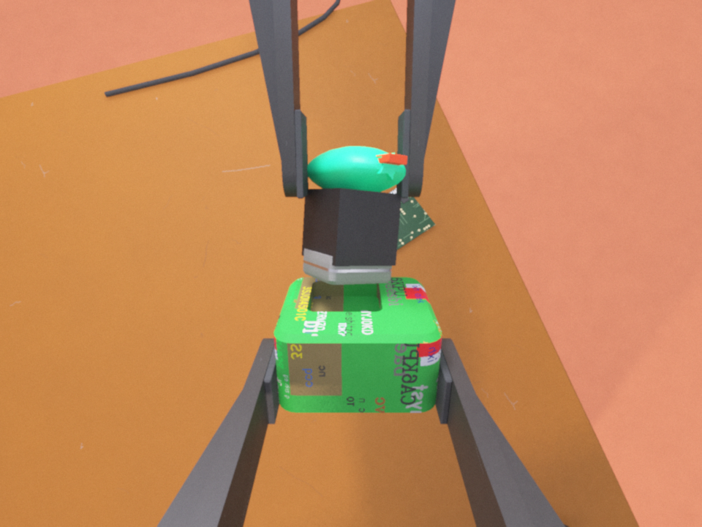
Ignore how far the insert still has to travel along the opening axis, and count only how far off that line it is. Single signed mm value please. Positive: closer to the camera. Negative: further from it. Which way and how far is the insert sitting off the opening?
-5.2

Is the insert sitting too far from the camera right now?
Yes

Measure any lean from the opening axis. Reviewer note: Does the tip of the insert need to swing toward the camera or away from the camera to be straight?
The tip needs to swing 14° away from the camera.

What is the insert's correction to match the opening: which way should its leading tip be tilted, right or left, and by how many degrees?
Right, 4 degrees
